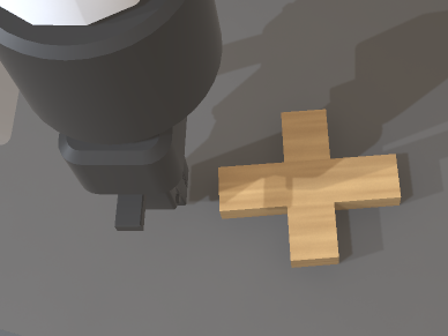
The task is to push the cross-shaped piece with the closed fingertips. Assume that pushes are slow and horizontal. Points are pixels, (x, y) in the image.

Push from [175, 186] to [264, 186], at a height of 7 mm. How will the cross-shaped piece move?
It slides along with almost no turn.
